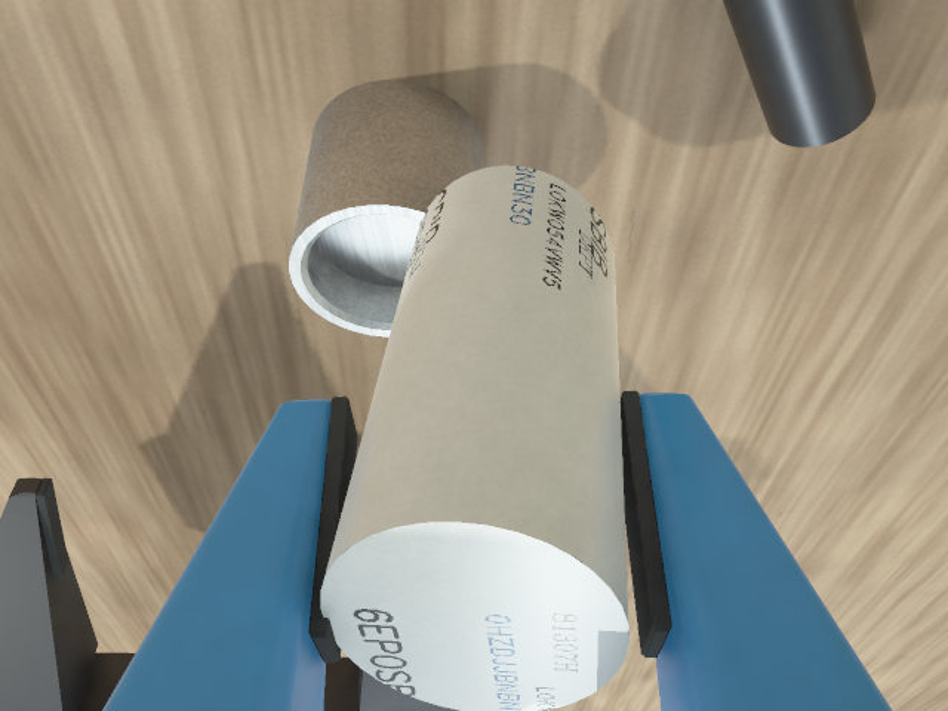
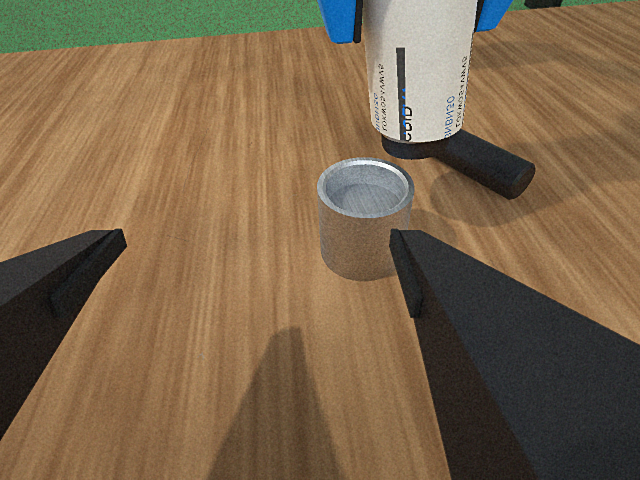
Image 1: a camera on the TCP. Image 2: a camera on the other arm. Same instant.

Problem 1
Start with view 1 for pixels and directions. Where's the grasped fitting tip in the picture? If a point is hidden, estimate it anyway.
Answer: (518, 231)
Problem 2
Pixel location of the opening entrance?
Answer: (386, 276)
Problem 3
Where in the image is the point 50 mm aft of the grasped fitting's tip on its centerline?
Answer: (488, 500)
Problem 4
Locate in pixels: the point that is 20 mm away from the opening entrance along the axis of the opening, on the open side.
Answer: (377, 372)
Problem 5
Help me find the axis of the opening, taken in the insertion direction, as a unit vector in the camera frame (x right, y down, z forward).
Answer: [0.01, -0.79, 0.61]
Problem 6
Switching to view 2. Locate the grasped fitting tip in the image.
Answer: (414, 144)
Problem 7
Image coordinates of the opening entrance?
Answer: (365, 185)
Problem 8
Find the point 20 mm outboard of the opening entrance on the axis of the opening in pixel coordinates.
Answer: (368, 132)
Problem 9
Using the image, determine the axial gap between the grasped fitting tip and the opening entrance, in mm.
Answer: 4 mm
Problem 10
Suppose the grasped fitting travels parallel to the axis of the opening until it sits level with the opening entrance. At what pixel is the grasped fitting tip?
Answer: (413, 153)
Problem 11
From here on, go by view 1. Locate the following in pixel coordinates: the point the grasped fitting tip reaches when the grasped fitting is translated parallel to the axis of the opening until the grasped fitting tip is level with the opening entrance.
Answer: (517, 213)
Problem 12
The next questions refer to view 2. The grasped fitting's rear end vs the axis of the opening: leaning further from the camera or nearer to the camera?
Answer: further
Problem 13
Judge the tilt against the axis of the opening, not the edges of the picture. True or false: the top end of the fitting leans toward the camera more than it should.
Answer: False
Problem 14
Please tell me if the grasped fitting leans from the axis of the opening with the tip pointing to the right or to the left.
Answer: right
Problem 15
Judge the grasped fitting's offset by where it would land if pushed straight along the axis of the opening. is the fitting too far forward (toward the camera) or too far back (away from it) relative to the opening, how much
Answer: too far back, 21 mm
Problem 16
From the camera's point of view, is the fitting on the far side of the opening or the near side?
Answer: The far side
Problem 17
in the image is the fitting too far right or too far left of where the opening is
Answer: too far right
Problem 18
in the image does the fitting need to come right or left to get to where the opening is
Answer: left
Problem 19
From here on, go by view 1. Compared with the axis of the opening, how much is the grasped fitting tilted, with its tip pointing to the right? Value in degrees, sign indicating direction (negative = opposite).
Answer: +6
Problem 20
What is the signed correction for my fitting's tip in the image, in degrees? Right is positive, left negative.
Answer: -6°
